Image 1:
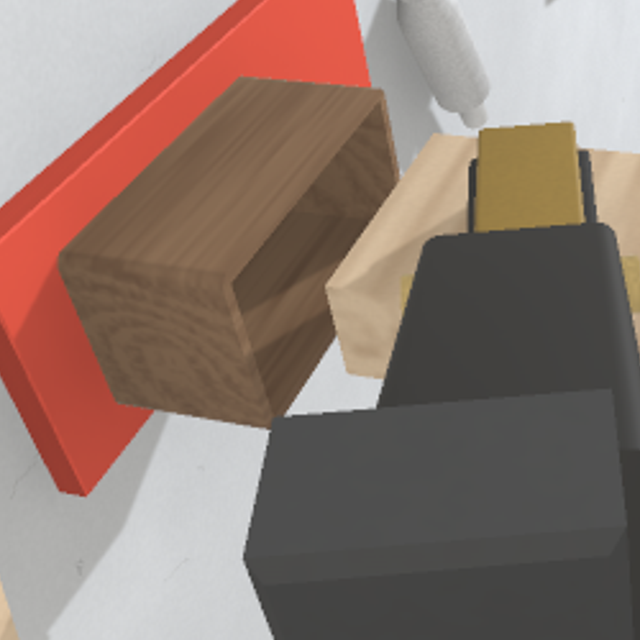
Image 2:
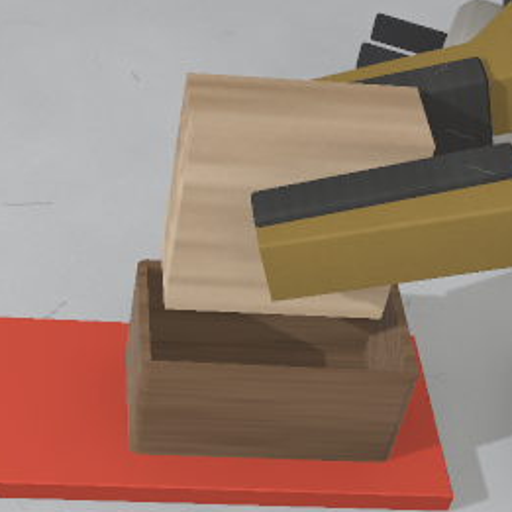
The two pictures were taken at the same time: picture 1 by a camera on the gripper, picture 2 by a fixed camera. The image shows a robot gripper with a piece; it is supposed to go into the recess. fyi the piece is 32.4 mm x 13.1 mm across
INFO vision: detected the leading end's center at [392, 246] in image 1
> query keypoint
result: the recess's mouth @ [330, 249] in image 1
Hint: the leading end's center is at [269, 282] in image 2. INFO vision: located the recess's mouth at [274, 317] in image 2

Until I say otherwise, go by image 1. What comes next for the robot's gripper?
It's lined up and straight, so slide it straight in.
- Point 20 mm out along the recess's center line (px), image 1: [482, 268]
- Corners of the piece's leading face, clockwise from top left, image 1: [433, 133], [446, 215], [347, 374], [324, 286]
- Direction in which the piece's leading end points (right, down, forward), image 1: [-0.96, -0.12, 0.25]
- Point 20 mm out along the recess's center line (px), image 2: [297, 222]
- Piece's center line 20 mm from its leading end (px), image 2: [292, 182]
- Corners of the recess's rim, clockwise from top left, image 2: [146, 266], [387, 277], [409, 371], [150, 360]
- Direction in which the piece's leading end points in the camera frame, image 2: [-0.11, 0.74, 0.67]
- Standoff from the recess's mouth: 7.5 mm
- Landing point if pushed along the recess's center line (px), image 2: [261, 316]
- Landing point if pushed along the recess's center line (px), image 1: [337, 239]
